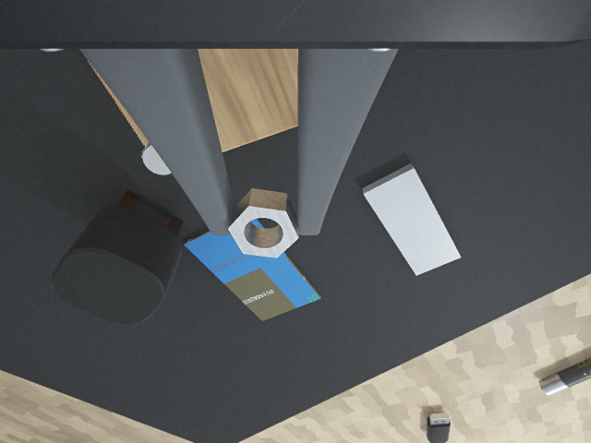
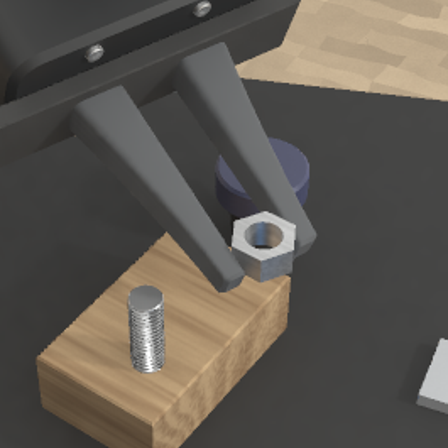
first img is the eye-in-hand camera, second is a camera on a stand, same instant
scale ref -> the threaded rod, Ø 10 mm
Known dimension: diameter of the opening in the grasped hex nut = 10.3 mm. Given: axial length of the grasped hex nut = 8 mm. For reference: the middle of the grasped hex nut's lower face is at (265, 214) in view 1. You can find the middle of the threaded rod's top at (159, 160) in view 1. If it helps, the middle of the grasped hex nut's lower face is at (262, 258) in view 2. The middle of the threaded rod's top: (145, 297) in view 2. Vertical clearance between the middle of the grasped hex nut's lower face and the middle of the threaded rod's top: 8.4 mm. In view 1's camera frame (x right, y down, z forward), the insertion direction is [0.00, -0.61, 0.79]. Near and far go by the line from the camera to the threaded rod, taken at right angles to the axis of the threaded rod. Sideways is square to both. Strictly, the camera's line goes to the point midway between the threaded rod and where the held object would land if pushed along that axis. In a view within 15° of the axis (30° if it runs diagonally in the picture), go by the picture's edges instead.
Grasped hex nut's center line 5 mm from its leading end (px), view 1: (264, 225)
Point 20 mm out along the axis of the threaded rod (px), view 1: (134, 201)
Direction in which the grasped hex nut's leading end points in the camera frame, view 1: [0.00, -0.61, 0.80]
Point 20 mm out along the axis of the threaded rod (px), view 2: (143, 244)
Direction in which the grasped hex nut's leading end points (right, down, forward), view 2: [0.03, 0.66, 0.75]
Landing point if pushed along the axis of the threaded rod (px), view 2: (261, 280)
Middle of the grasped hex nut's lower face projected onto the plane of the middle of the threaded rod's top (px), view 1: (267, 197)
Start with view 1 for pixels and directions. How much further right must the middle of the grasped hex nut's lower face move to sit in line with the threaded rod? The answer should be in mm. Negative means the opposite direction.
-31.7
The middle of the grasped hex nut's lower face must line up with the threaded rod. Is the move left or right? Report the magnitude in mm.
31.7 mm left
